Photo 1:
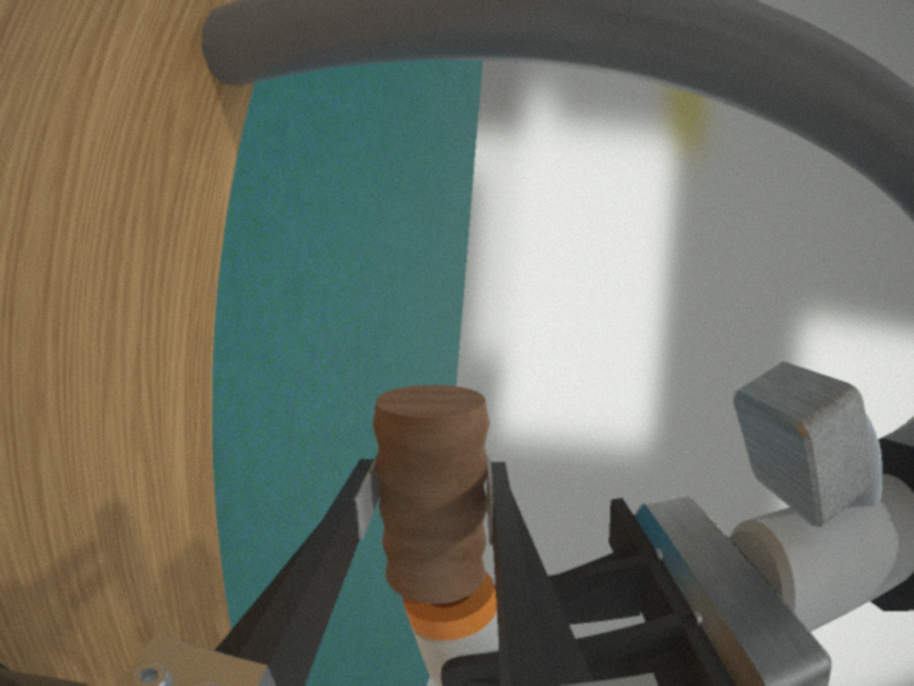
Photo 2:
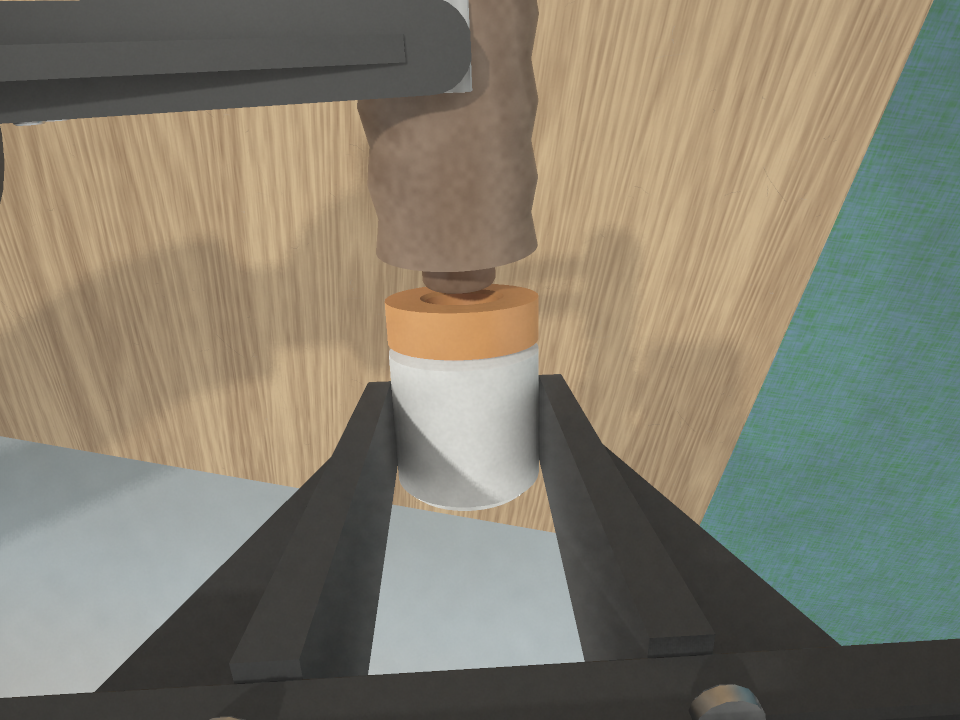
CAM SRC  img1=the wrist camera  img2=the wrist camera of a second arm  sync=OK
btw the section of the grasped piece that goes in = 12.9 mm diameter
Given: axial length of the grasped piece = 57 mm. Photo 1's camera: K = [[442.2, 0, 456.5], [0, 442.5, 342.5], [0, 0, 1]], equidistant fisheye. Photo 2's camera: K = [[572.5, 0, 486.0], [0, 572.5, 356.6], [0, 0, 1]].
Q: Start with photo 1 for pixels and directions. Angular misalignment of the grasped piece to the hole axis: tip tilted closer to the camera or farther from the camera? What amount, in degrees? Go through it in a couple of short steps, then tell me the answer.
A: If it were straight, the grasped piece would be seen about 51° from end-on
It's seen about 48° from end-on
Its tail end leans 51 - 48 = 3° closer to the camera, so its tip points farther from the camera
=> 3° farther
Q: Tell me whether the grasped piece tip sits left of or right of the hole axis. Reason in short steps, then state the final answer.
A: Tip at (435, 587), hole at (447, 591)
Gap along the axis ≈ 2.2 mm
Pushed straight in, it lands at (437, 593)
Its miss has a component of 10.6 px left
Scale that way ≈ 3.47 px/mm
Offset = 10.6 / 3.47 = 3.1 mm
=> Left
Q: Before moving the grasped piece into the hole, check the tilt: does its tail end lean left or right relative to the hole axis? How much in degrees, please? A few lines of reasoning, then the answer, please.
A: Tip at (435, 587)
50 mm back along its center line: (431, 427)
If it were straight, that would be at (394, 429)
The difference has a component of 35.9 px right
At about 4.15 px/mm, that's 35.9 / 4.15 = 8.7 mm
Its tail end leans asin(8.7 / 50) = 10° that way, so its tip points left
=> 10° right
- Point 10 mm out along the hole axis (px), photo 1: (440, 565)
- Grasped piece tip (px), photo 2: (459, 281)
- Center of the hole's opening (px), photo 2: (461, 296)
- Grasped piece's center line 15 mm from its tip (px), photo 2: (454, 195)
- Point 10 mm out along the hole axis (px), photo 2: (459, 238)
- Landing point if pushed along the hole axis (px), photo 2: (459, 293)
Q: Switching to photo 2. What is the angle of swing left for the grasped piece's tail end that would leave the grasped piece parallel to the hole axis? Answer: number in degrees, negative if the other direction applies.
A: -1
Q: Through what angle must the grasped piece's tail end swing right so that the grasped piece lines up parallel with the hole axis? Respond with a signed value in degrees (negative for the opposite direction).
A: 1
